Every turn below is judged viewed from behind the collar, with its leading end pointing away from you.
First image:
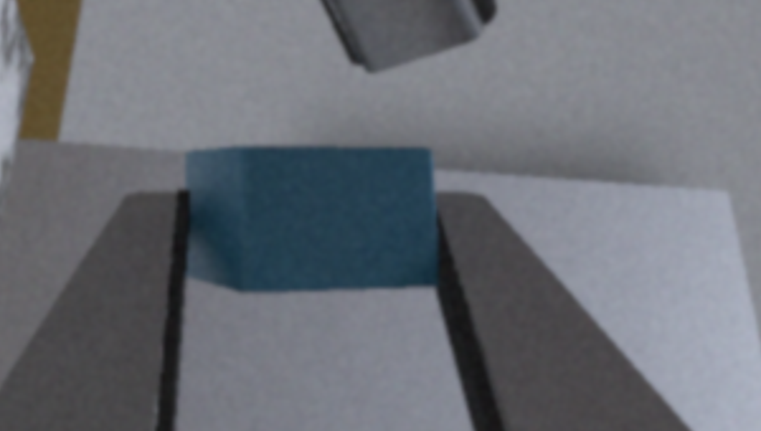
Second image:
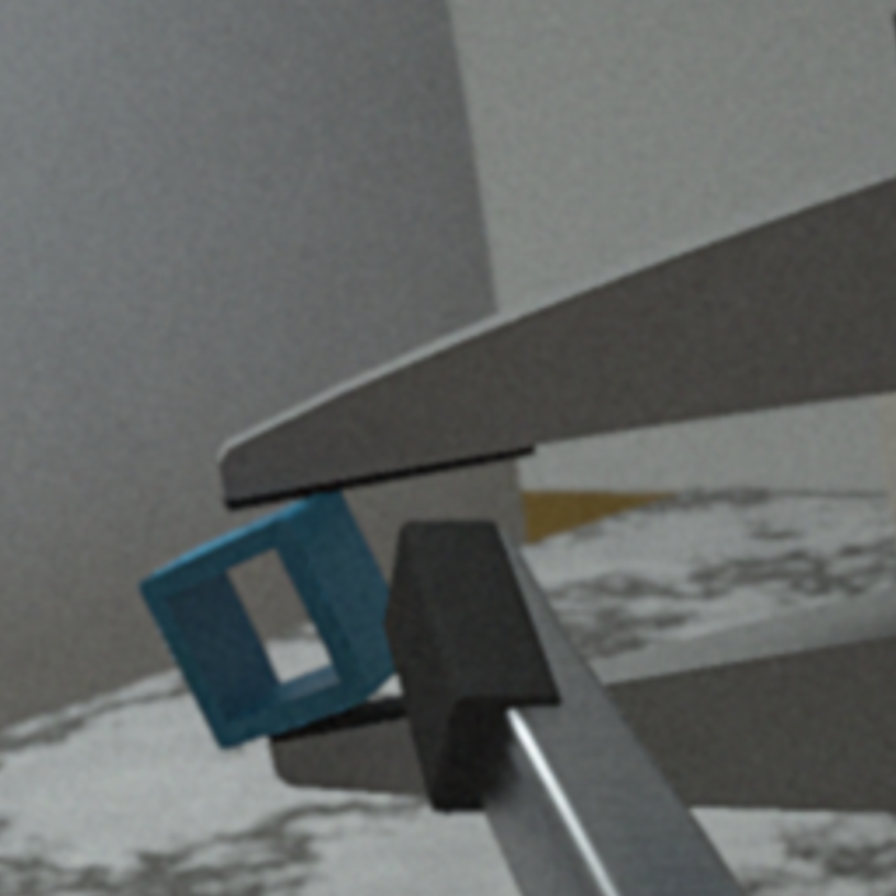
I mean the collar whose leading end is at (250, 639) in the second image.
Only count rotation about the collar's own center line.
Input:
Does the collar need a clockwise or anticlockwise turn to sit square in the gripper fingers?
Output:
Anticlockwise
